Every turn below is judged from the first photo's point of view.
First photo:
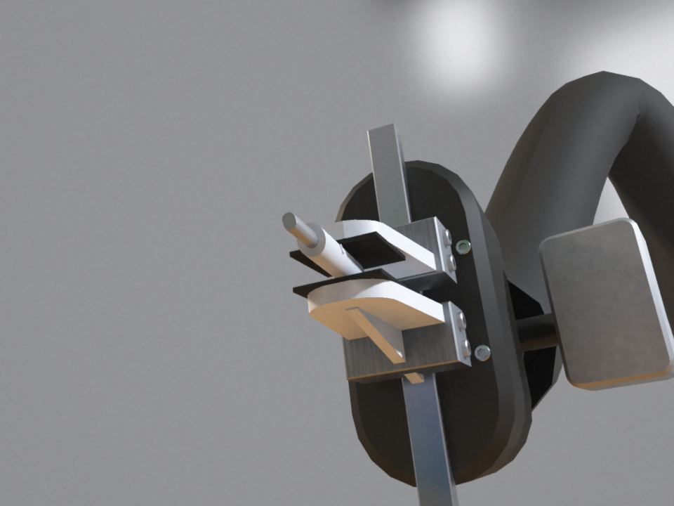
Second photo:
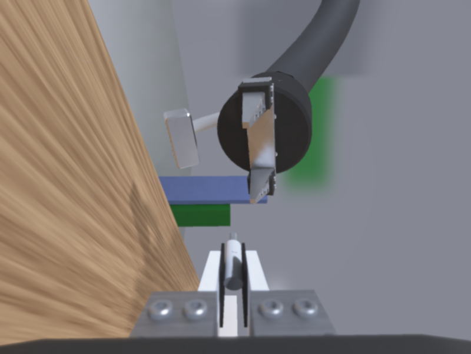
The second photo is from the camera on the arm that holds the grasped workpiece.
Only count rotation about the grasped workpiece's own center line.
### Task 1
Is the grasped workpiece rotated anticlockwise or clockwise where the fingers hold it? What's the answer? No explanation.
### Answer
anticlockwise
